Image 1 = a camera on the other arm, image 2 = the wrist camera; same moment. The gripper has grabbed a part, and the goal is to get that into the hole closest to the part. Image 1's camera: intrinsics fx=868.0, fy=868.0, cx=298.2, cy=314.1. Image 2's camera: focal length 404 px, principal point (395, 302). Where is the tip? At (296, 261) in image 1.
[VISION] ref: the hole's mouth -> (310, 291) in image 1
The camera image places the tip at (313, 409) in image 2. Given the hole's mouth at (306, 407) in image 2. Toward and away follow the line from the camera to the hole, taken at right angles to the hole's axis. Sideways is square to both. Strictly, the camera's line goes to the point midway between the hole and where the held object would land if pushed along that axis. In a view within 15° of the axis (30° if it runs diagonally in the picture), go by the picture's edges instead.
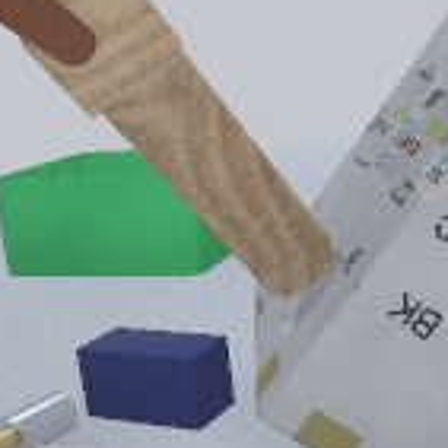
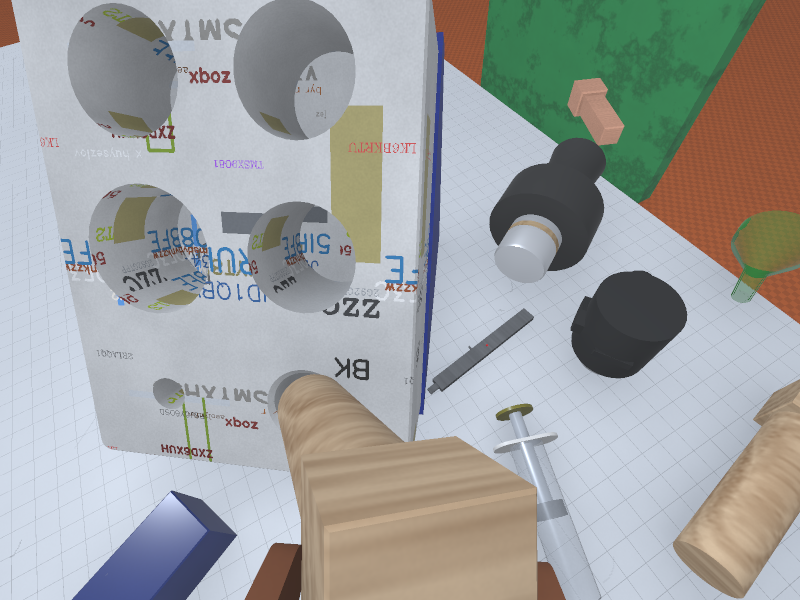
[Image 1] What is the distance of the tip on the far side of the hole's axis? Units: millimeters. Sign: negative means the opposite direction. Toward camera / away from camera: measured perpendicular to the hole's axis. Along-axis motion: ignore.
-7.7

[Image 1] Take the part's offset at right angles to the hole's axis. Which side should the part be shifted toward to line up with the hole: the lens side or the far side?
the far side

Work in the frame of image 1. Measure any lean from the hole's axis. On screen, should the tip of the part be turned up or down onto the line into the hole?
up

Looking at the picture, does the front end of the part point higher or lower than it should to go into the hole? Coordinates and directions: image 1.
lower

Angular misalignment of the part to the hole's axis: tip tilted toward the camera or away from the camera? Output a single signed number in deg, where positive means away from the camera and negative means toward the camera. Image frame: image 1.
30

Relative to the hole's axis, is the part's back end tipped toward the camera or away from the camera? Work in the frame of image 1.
toward

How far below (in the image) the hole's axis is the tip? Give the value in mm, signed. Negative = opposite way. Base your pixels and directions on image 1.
-5.1

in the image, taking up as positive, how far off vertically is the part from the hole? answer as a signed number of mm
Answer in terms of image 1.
+5.1 mm

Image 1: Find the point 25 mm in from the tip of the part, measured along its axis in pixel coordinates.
(250, 208)

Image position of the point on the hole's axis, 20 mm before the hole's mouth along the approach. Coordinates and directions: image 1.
(256, 255)

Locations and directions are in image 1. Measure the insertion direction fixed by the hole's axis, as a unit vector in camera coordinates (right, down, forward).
[0.81, 0.54, 0.22]

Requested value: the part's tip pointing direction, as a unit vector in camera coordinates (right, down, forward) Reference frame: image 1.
[0.50, 0.54, 0.68]

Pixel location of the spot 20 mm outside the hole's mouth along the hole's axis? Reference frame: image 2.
(285, 439)

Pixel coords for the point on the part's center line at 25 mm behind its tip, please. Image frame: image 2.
(325, 429)

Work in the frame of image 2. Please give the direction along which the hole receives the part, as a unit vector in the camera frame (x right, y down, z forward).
[0.14, -0.27, 0.95]

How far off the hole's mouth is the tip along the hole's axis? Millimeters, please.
10.4 mm

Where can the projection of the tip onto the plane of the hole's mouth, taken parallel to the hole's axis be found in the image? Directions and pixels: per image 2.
(323, 394)

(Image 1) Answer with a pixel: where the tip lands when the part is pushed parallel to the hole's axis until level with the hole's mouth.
(324, 280)

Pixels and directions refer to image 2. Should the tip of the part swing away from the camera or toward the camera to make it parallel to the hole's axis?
toward

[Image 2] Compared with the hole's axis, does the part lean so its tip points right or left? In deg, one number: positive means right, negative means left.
-14

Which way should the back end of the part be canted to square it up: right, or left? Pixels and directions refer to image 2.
It should be canted left.
